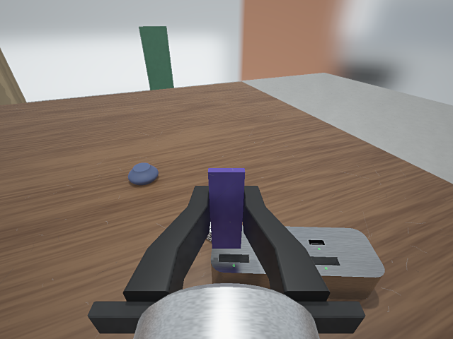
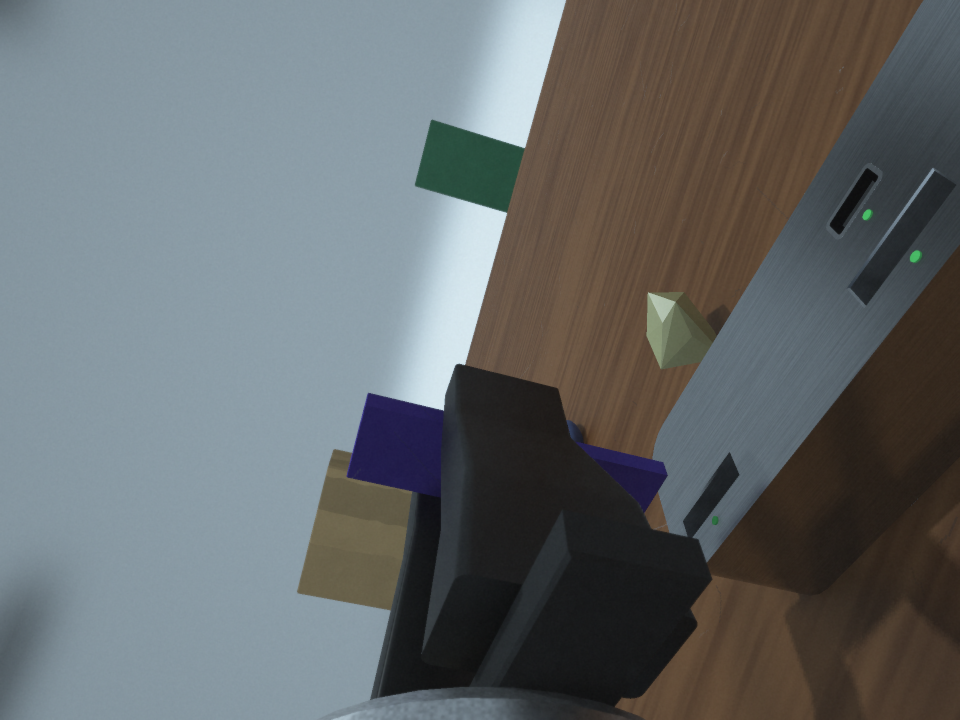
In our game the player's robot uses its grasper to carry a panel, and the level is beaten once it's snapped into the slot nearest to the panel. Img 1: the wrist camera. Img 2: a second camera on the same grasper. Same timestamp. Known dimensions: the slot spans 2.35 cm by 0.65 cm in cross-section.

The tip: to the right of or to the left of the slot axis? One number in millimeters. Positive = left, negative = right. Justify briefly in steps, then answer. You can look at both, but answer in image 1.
Tip at (226, 246), slot at (233, 258)
Gap along the axis ≈ 12.7 mm
Pushed straight in, it lands at (226, 256)
Its miss has a component of 7.4 px left
Scale that way ≈ 1.29 px/mm
Offset = 7.4 / 1.29 = 5.7 mm
So: +5.7

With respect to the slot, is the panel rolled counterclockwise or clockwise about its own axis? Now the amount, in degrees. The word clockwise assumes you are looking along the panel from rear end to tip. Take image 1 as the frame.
counterclockwise, 2°

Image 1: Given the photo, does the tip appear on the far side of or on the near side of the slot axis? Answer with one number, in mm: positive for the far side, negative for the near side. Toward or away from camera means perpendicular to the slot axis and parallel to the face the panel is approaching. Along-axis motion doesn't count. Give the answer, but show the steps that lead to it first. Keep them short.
Image 1: tip at (226, 246), slot at (233, 258)
Image 2: tip at (646, 501), slot at (708, 499)
Let g be the gap along the axis, d the offset away from image 1's camera, and s the offset to the right in image 1
s ≈ -5.7 mm
In image 1 it looks 8.0 mm out along the axis: 0.58 g + 0.82 d + 0.02 s = 8.0
In image 2 it looks 13.3 mm out along the axis: 0.87 g + 0.38 d - 0.33 s = 13.3
Solving: g = 12.7 mm, d = 0.9 mm
So: +0.9
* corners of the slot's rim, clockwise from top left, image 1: (218, 254), (248, 255), (249, 262), (218, 261)
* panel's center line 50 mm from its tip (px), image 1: (226, 194)
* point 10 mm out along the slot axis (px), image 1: (234, 249)
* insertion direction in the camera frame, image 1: [0.00, 0.83, 0.55]
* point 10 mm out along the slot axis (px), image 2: (668, 490)
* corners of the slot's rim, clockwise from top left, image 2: (729, 453), (738, 474), (687, 542), (681, 520)
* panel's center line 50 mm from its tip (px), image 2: (439, 454)
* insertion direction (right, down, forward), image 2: [0.96, 0.24, 0.16]
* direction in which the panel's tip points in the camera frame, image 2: [0.96, 0.24, 0.16]
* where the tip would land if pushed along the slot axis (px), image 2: (695, 512)
